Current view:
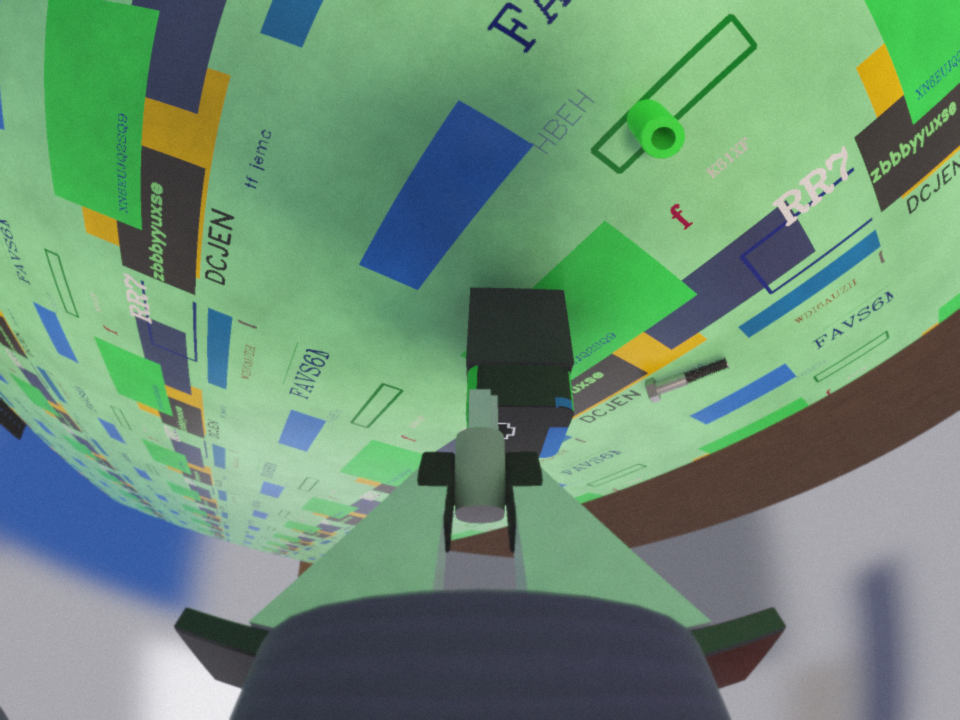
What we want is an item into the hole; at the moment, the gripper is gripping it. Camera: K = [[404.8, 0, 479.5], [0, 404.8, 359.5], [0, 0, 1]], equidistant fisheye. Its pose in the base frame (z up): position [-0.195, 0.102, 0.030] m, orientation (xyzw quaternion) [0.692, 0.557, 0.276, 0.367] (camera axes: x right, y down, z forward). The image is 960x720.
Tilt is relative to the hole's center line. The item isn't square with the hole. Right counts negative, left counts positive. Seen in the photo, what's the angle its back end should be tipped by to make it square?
1.6°
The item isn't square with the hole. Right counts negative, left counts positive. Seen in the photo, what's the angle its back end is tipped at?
-1.6°
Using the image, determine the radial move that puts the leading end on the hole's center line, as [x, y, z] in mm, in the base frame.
[25.6, 0.7, 0.0]
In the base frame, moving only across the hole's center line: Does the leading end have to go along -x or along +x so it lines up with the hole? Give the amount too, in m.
+x, 0.0256 m
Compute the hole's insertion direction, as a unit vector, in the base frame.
[0.00, 0.00, -1.00]
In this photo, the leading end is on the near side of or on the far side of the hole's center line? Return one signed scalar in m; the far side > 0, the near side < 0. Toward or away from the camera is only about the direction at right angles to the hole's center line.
-0.0249
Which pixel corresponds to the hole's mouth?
x=497, y=431
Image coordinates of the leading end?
x=479, y=399
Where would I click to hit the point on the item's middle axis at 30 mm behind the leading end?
x=479, y=486
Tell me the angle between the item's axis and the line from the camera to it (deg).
56.6°
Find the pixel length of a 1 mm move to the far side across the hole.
1.1
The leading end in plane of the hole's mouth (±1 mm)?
yes
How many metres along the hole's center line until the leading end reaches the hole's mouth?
0.0006 m
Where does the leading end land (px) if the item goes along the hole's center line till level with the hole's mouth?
x=480, y=397
